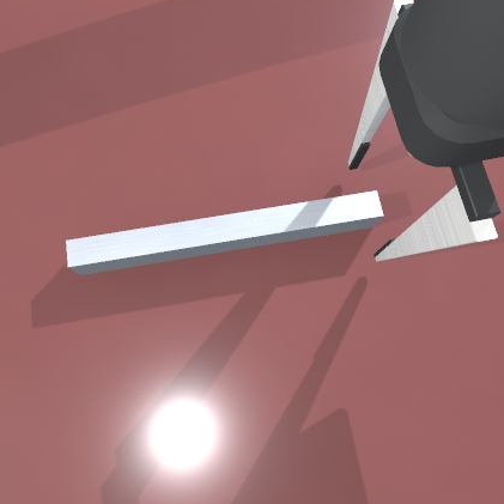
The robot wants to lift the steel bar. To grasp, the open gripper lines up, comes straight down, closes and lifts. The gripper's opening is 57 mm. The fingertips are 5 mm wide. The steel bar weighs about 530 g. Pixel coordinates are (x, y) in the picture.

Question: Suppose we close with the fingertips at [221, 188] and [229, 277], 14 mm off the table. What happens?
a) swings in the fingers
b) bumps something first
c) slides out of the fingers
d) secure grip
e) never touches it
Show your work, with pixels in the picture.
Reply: Way in: clear.
The fingers overlap it by 8 mm from their tips.
Width at the pads: 16 mm
Once gripped, the pads press on it head-on.
Weight: about 530 g
Center of mass: [226, 233], 1 mm horizontally from the middle of where it's gripped
The pads can hold that.
Answer: d
